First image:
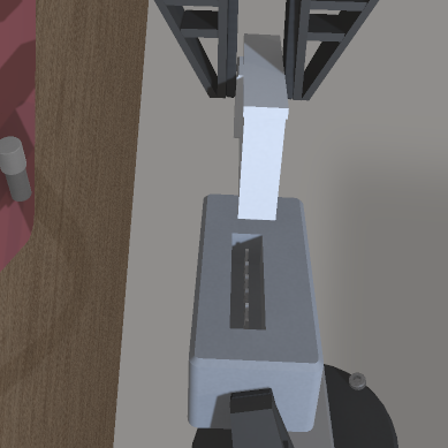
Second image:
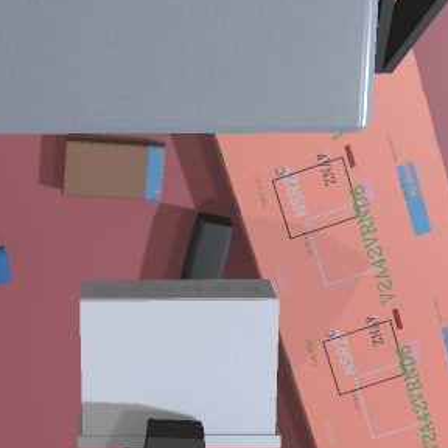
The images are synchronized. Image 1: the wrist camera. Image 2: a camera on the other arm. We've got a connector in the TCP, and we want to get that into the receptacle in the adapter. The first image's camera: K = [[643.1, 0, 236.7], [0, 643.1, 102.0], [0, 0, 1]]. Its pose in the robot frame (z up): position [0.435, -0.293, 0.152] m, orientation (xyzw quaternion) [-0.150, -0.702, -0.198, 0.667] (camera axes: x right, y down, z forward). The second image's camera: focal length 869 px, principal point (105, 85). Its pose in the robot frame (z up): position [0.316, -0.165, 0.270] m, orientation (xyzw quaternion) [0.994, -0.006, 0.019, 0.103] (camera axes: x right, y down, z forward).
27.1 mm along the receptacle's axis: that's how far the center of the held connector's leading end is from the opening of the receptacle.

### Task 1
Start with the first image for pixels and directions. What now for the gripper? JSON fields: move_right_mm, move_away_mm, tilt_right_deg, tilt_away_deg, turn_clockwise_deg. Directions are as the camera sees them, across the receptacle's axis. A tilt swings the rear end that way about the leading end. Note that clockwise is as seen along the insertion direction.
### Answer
{"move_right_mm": 0.0, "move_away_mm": 0.0, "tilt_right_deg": 0, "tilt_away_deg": 0, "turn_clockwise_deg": 0}

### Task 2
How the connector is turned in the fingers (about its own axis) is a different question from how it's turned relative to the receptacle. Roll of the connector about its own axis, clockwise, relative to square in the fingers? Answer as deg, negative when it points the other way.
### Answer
0
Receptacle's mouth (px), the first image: (247, 277)
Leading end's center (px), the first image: (255, 174)
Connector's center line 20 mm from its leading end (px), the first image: (262, 84)
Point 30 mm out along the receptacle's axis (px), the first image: (256, 162)
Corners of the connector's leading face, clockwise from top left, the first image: (239, 135), (270, 137), (275, 221), (237, 219)
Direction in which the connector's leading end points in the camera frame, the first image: [-0.05, 0.87, 0.48]
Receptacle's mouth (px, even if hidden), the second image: (179, 107)
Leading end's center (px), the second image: (177, 288)
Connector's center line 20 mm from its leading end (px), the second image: (177, 412)
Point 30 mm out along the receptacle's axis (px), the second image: (177, 307)
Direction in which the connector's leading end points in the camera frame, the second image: [-0.01, -0.98, -0.21]
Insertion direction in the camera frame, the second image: [-0.01, -0.98, -0.21]
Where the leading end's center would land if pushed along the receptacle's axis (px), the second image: (179, 107)
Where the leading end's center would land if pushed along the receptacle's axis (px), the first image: (247, 277)
